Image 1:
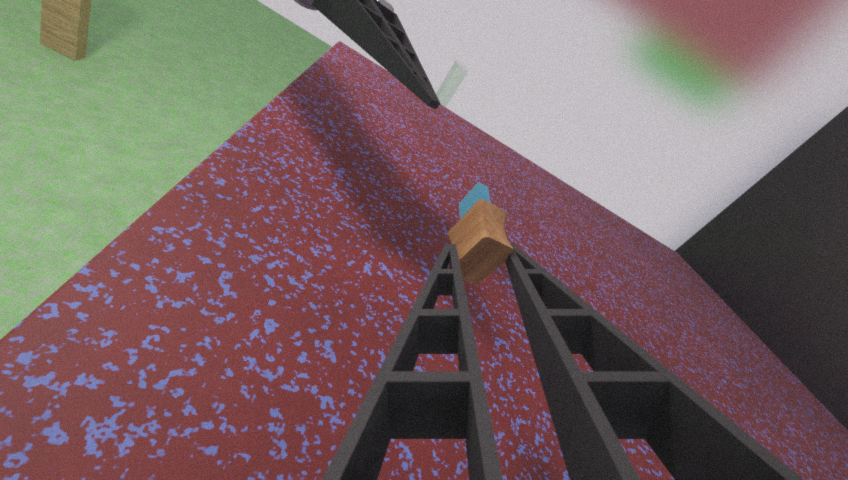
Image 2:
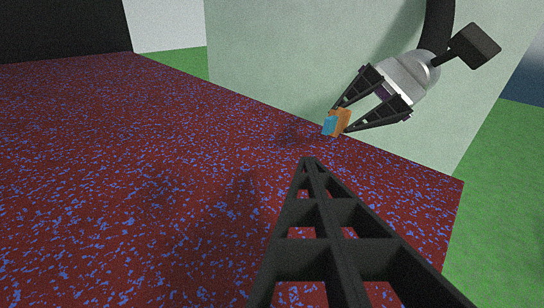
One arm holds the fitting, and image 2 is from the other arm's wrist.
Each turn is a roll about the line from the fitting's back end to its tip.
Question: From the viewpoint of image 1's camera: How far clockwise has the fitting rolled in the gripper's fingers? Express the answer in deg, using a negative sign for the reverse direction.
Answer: 31.7

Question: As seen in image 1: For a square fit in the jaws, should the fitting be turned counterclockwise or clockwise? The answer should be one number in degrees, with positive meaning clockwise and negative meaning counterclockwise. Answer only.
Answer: -31.7
